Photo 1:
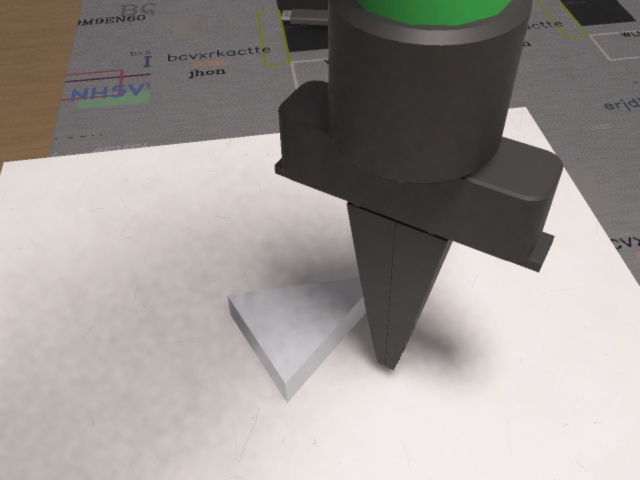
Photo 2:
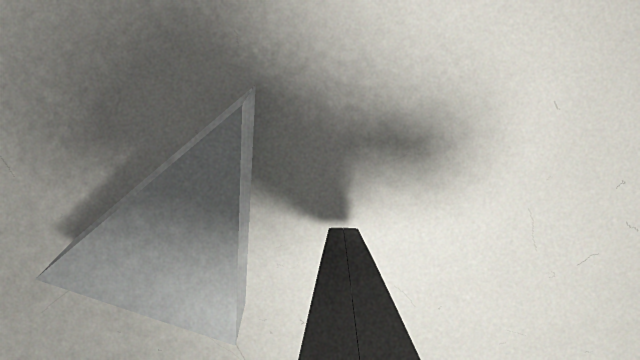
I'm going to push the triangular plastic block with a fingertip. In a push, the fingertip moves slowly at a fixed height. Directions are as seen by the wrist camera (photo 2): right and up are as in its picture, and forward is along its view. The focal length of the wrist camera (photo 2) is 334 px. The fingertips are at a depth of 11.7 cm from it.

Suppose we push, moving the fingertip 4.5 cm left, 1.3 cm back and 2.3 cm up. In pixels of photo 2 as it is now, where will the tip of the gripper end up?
(199, 168)

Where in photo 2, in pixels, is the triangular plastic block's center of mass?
(179, 240)

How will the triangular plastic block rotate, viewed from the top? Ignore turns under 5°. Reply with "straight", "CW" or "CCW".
CCW

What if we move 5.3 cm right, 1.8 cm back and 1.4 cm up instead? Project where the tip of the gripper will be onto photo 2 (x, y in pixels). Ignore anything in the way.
(523, 197)

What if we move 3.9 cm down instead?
(342, 345)

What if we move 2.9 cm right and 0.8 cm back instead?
(432, 238)

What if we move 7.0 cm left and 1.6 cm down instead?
(143, 279)
